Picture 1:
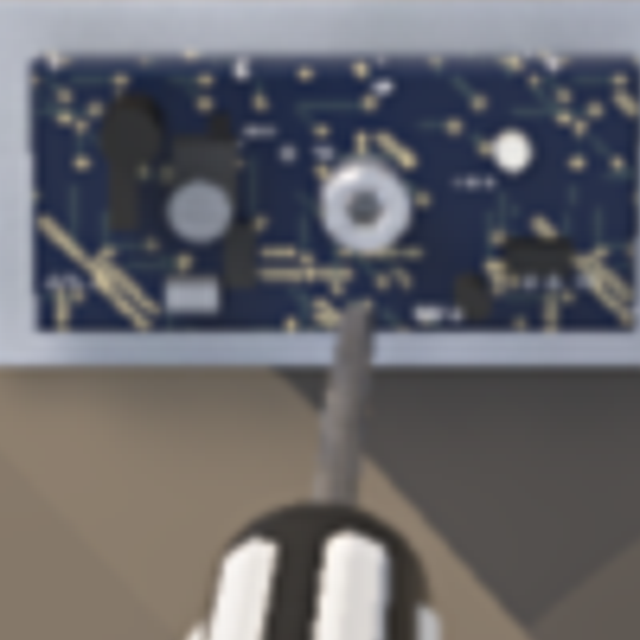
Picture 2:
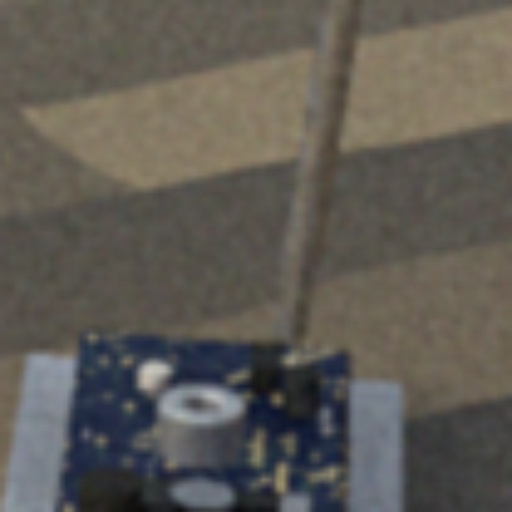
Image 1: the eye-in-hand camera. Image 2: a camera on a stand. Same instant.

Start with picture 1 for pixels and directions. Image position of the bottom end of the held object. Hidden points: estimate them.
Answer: (357, 317)
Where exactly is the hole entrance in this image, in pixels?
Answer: (366, 211)
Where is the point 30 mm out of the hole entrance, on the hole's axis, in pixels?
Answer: (377, 294)
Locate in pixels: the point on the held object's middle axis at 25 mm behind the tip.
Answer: (346, 410)
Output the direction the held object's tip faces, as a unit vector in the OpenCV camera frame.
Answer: [0.08, -0.27, 0.96]
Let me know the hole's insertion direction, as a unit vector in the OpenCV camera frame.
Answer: [0.00, -0.21, 0.98]
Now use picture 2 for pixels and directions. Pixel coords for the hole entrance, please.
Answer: (202, 401)
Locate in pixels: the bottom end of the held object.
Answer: (289, 334)
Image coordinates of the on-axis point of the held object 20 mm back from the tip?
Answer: (313, 184)
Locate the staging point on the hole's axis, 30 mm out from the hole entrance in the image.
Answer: (221, 170)
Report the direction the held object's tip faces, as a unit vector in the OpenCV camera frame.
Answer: [-0.07, 0.85, 0.53]
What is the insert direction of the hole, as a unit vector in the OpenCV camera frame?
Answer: [-0.02, 0.89, 0.45]
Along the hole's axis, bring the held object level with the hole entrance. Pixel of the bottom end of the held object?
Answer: (282, 413)
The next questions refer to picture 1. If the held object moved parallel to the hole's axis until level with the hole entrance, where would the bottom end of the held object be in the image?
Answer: (354, 287)
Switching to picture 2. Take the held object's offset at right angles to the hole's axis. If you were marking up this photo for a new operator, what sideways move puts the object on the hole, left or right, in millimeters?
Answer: Left, 10 mm
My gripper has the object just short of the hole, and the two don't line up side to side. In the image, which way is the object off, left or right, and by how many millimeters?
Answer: Right, 10 mm
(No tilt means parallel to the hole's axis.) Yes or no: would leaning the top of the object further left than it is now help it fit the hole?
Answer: yes
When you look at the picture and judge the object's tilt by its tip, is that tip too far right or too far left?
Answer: The tip is too far left.
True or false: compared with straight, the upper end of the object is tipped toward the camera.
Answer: True
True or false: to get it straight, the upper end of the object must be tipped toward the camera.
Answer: False
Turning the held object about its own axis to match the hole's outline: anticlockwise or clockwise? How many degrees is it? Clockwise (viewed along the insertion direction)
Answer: Unclear from this view: somewhere between 34° clockwise and 7° anticlockwise. A closer look or another angle would help.
